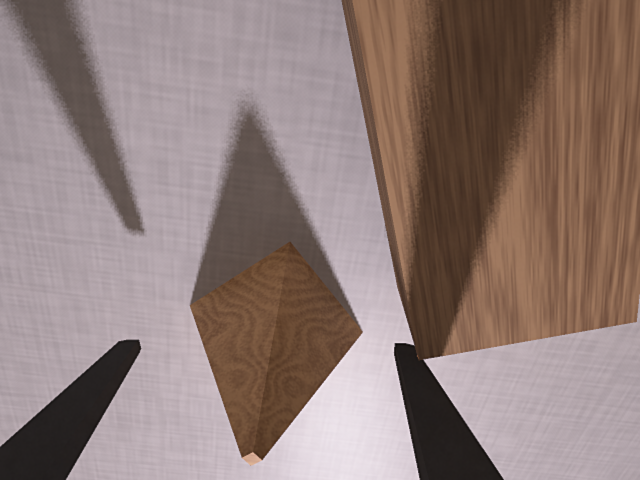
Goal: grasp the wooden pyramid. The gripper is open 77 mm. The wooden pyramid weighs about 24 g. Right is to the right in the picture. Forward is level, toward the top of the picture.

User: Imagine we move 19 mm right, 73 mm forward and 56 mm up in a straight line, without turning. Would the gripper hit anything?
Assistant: Yes.
